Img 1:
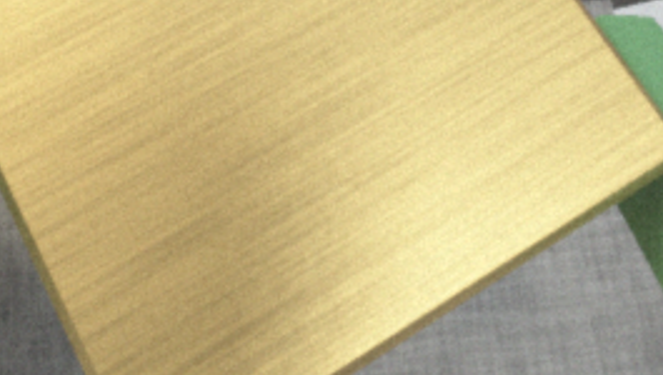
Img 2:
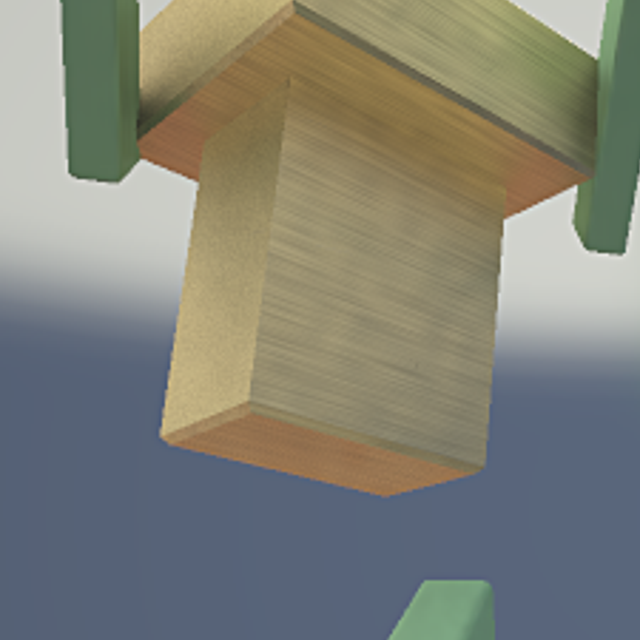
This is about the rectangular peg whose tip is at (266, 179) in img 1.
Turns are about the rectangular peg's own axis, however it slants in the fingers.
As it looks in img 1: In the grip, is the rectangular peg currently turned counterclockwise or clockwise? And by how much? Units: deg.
31° counterclockwise
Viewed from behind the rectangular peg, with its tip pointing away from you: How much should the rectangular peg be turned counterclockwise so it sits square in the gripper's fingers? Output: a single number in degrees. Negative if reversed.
-31
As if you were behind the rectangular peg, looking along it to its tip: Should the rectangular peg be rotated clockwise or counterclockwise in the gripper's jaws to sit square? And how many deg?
31° clockwise
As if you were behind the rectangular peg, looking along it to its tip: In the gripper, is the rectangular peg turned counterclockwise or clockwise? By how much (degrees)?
31° counterclockwise
